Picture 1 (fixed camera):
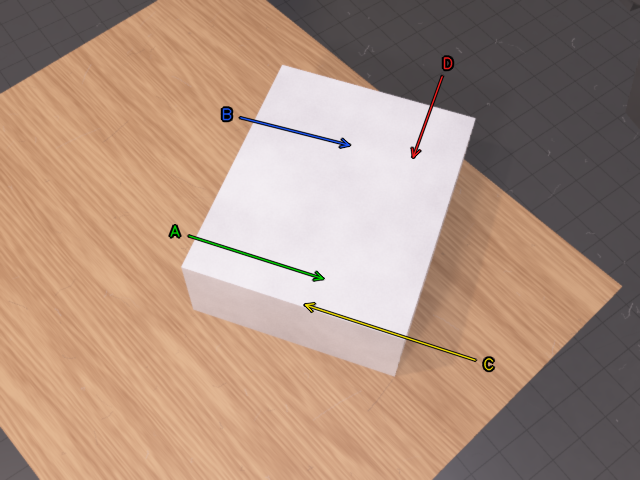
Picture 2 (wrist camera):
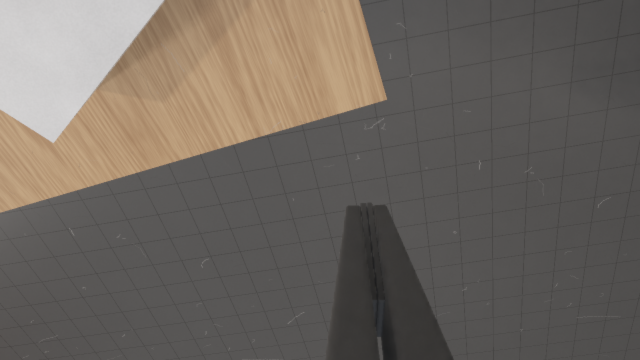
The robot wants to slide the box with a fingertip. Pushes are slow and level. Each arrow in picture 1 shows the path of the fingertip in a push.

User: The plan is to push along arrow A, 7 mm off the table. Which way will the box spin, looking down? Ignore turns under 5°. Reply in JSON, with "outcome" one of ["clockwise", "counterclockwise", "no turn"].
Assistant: {"outcome": "counterclockwise"}
